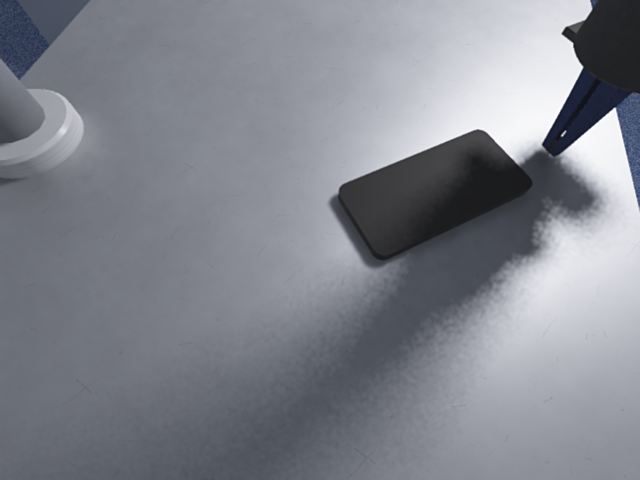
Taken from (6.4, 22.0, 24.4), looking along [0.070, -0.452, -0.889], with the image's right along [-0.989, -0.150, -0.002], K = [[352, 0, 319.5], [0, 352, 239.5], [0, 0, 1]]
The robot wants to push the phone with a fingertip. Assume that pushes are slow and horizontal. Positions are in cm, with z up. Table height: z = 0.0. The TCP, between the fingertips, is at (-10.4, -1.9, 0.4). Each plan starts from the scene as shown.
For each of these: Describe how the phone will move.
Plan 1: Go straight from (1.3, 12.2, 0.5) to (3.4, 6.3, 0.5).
It slides, and turns clockwise by about 25° (seen from above).
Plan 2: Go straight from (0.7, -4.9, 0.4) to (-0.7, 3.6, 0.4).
It slides, and turns clockwise by about 5° (seen from above).
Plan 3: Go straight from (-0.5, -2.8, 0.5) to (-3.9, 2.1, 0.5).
It slides, and turns clockwise by about 30° (seen from above).
